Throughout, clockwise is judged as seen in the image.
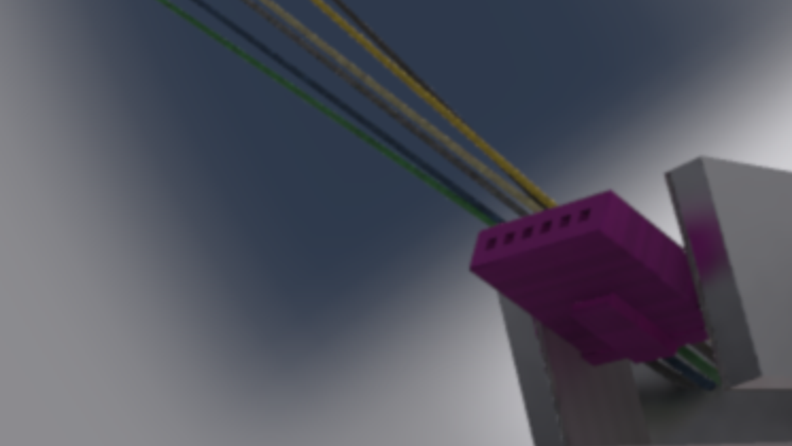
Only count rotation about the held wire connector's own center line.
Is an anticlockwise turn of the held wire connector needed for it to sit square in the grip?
yes
